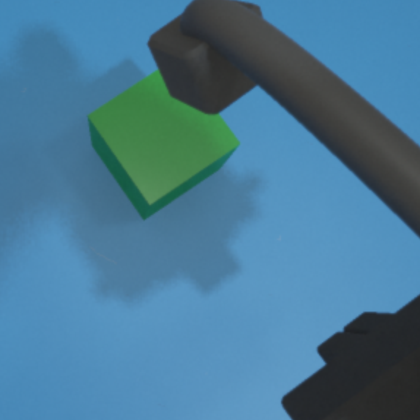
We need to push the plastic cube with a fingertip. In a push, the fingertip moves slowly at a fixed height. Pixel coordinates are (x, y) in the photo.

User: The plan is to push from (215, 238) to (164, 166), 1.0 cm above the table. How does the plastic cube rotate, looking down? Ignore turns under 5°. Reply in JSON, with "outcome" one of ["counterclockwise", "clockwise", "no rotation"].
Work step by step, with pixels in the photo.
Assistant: In the photo, it goes mostly up.
The center of mass is at (159, 144). Projected to the push's height, it's at (156, 153).
The push's line passes through the center of mass.
Pushing up, through the center of mass, slides it with almost no turn.
Answer: {"outcome": "no rotation"}
